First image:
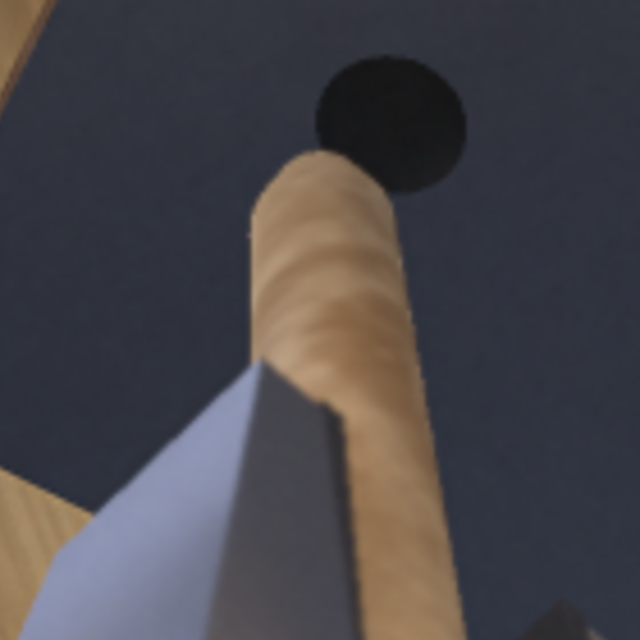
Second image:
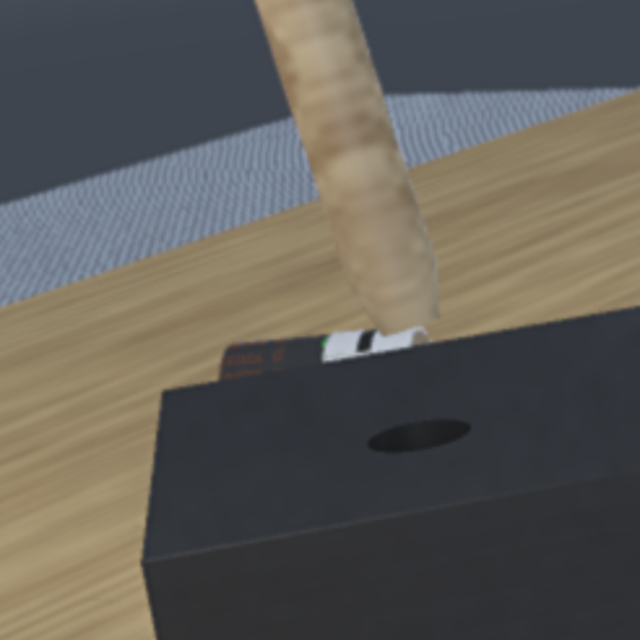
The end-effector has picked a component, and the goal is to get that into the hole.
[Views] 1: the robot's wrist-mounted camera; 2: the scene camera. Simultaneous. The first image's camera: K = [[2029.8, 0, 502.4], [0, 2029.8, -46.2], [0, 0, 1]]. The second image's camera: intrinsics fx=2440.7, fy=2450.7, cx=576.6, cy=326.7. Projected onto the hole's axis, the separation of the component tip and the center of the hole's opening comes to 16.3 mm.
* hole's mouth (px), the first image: (391, 126)
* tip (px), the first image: (319, 194)
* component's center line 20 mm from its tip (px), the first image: (328, 296)
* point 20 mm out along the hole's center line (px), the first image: (359, 223)
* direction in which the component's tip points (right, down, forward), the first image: [-0.12, -0.29, 0.95]
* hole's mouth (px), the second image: (418, 435)
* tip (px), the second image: (410, 327)
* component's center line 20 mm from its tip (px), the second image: (364, 186)
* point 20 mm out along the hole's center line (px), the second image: (395, 296)
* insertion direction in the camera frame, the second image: [0.15, 0.96, 0.24]
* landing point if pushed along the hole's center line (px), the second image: (429, 441)
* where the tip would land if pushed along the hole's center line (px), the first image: (348, 117)

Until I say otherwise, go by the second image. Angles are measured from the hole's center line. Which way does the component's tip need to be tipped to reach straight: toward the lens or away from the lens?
Away from the lens, by 8.9°.

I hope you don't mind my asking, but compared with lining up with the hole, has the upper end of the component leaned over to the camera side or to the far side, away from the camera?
Far side

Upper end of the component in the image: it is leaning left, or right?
left

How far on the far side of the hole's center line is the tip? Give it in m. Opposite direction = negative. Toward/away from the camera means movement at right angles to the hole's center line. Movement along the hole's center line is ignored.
-0.0039

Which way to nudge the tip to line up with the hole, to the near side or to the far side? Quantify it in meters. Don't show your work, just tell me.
0.0039 m to the far side
